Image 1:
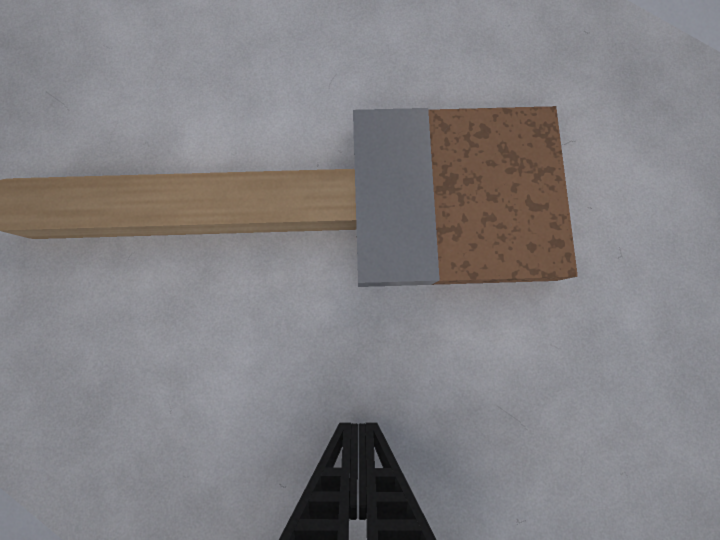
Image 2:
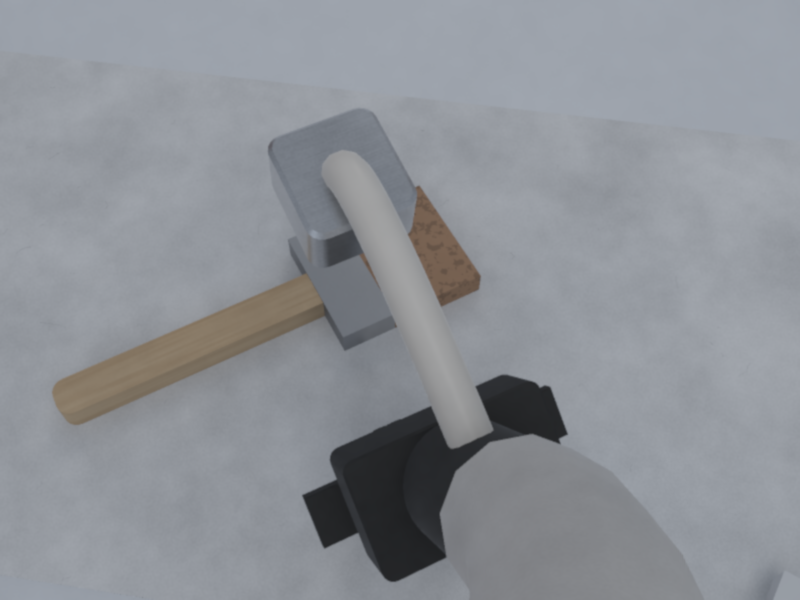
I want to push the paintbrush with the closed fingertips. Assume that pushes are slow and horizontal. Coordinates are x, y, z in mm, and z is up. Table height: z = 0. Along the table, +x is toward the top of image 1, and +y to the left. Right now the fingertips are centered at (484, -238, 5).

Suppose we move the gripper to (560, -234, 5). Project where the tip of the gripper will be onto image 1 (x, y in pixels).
(348, 202)

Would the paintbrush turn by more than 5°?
No.
